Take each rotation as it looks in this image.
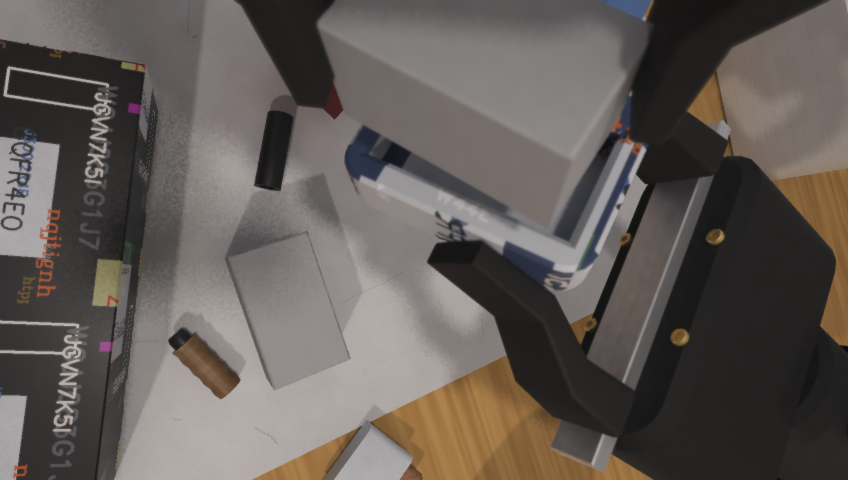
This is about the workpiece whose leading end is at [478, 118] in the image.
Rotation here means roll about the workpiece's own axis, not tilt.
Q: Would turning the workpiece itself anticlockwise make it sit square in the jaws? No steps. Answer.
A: Yes
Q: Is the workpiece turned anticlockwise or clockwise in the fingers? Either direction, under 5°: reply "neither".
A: Clockwise
